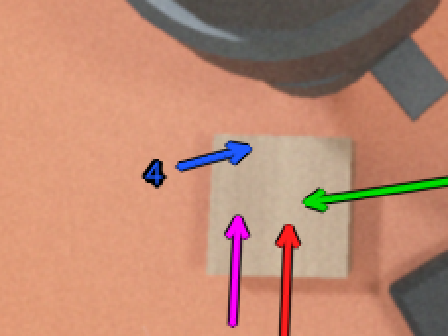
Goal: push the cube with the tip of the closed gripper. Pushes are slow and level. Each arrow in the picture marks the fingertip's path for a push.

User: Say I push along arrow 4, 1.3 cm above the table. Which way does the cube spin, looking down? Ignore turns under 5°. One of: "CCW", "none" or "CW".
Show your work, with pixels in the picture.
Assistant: The push goes from (180, 166) to (246, 149).
In the picture, it goes mostly right.
The center of mass is at (286, 204).
The push's line passes above the center of mass.
Pushing right, above the center of mass, turns it clockwise.
Answer: CW
